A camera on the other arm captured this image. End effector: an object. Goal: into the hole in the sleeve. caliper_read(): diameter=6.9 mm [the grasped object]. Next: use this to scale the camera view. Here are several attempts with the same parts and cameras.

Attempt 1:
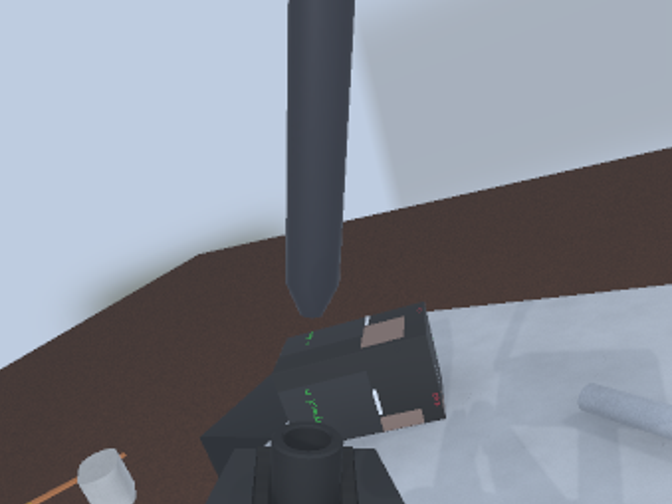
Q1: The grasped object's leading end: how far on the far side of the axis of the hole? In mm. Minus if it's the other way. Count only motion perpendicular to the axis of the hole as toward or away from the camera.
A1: 0.0

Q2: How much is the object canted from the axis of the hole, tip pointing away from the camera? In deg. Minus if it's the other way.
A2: 0
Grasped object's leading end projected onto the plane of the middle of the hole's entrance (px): (307, 437)

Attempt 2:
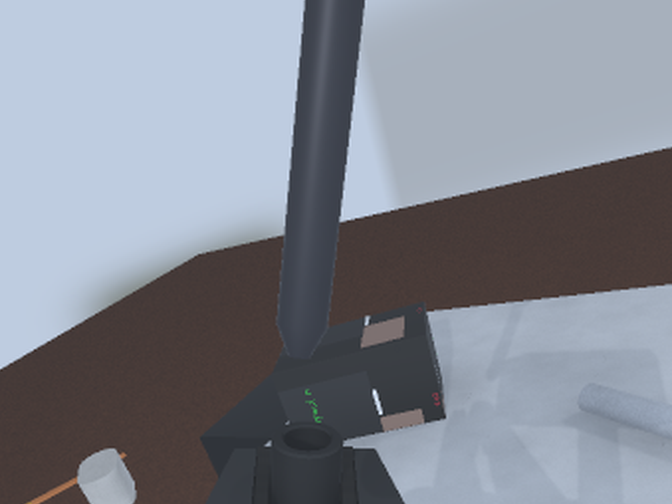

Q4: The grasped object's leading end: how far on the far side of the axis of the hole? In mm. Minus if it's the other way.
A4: -0.2

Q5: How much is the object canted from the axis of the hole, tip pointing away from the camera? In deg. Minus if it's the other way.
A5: -14
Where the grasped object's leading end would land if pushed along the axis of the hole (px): (297, 437)

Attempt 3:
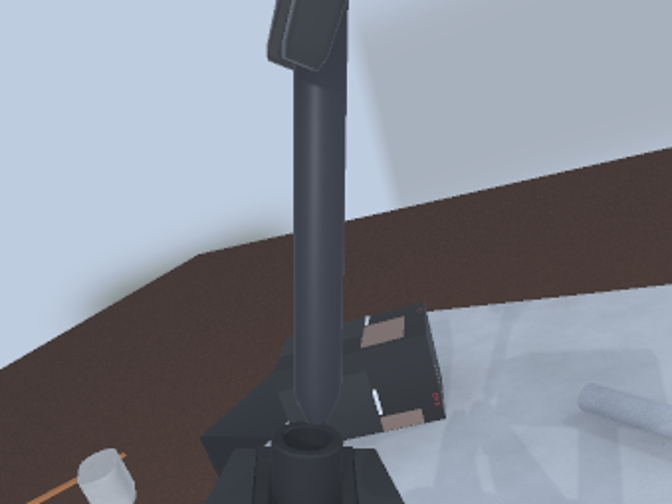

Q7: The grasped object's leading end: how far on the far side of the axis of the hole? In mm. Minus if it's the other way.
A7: 0.2

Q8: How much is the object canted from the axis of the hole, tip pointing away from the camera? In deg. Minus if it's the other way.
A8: -20
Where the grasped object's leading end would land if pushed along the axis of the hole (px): (316, 437)

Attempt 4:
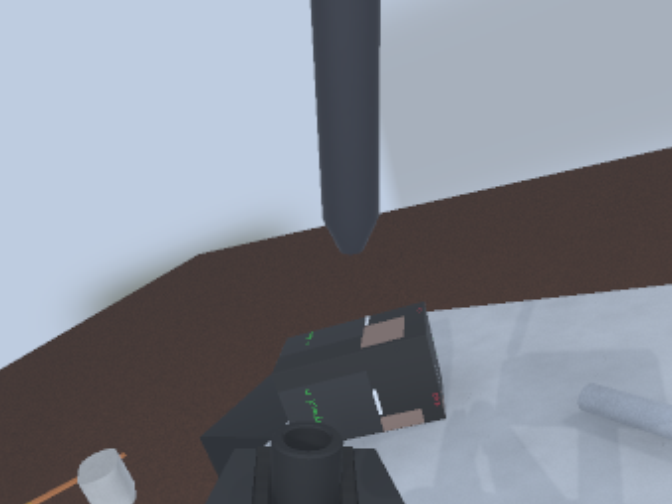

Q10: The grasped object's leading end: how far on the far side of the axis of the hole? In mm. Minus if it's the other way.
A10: 1.1

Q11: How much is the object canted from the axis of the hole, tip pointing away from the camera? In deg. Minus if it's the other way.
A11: 8
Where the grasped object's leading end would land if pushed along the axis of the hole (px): (339, 435)

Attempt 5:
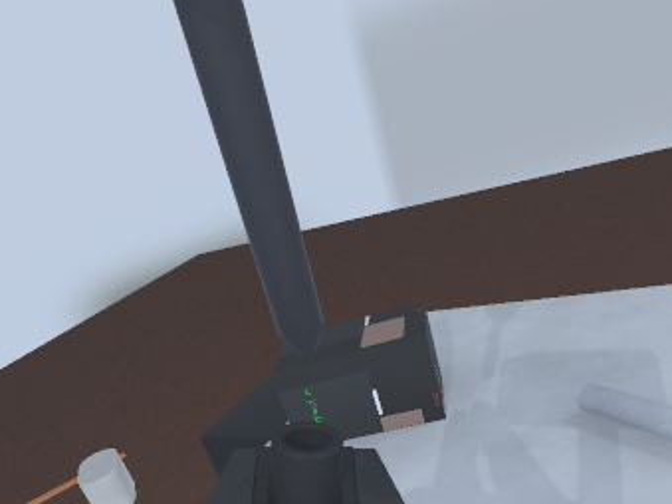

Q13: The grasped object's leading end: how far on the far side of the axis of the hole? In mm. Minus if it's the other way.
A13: 8.5

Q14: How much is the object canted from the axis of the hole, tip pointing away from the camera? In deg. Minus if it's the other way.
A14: 12
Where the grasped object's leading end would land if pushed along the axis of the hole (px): (305, 410)

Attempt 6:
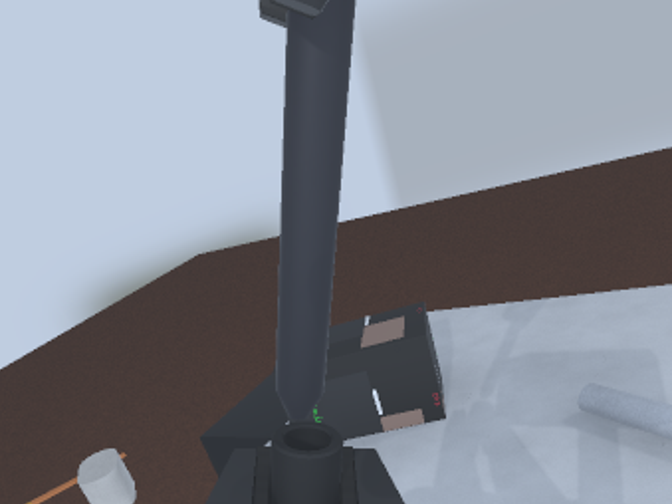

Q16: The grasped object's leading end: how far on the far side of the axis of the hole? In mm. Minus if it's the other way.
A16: -0.2

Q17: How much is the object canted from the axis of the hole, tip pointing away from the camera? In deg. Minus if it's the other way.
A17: 1
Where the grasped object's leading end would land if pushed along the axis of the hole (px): (297, 437)
